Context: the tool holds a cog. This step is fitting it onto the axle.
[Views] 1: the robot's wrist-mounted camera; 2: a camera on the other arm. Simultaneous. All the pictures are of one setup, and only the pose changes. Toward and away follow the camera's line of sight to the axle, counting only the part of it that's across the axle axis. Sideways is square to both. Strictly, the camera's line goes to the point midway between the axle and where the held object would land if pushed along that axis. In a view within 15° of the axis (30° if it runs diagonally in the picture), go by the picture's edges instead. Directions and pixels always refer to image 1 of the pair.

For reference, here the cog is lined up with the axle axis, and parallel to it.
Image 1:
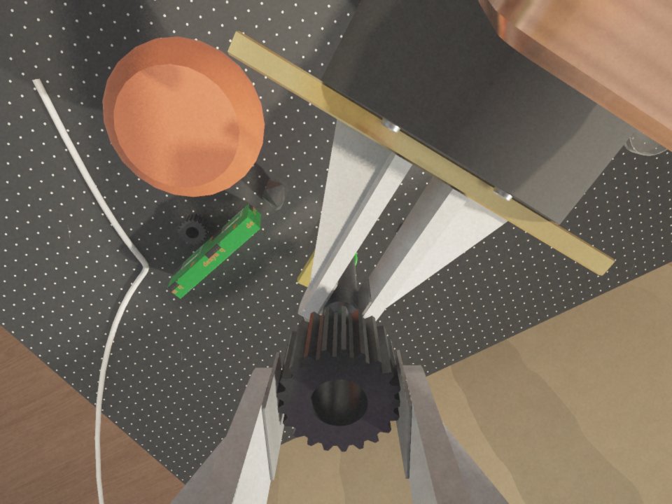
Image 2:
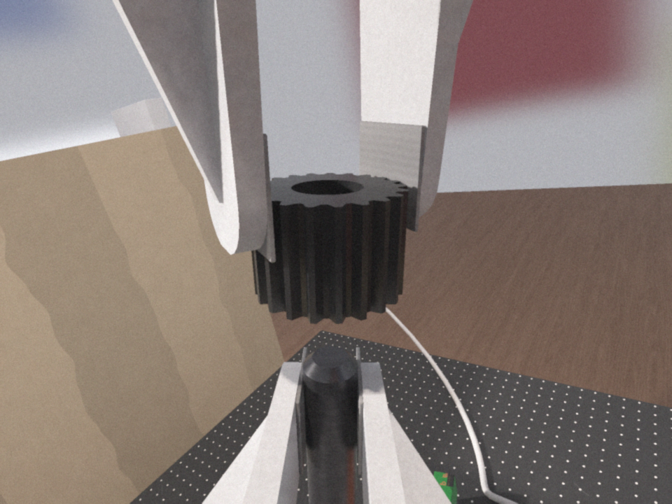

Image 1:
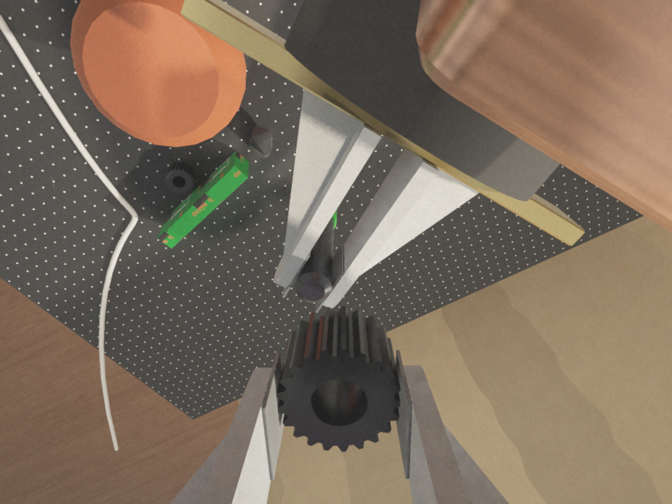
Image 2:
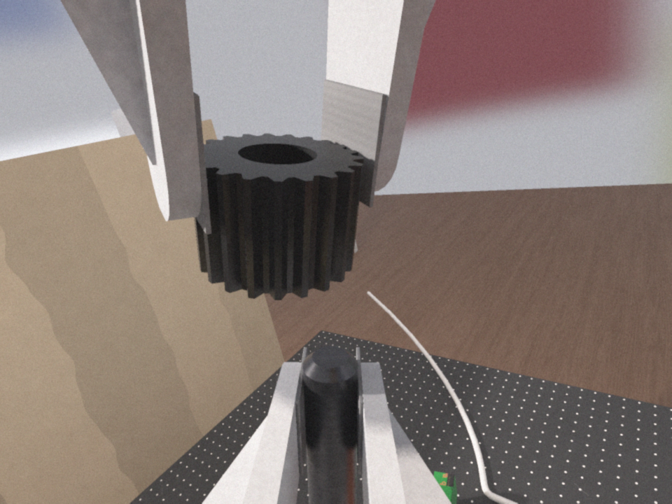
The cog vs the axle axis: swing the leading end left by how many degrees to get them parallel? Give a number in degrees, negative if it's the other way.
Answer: 1

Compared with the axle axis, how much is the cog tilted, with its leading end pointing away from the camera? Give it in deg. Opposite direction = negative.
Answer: 9

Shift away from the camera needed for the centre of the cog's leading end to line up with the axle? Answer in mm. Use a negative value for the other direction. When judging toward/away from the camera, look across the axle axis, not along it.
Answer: -3.5
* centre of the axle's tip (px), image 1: x=312, y=291
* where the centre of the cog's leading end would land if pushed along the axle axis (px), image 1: x=339, y=302

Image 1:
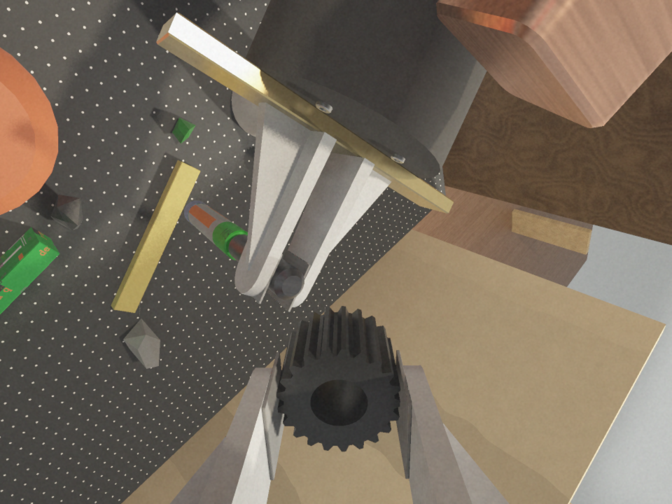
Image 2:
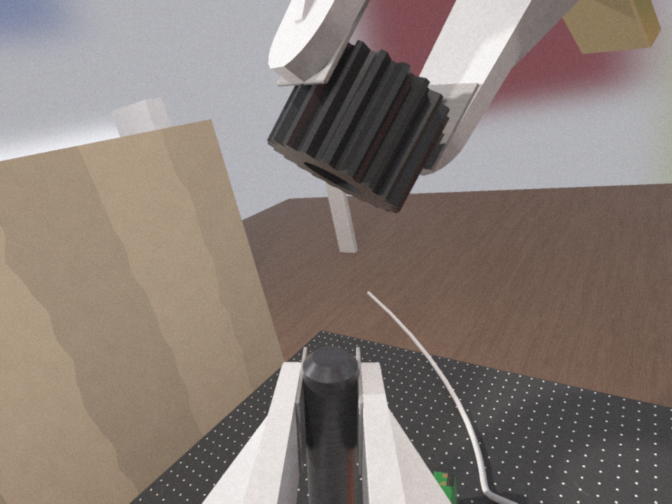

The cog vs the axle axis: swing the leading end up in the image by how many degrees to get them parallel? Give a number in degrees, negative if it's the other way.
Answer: -25

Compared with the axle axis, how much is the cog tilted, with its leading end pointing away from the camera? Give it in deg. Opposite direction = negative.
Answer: 23
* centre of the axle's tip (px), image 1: x=292, y=286
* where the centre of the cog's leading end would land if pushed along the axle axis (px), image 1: x=282, y=302
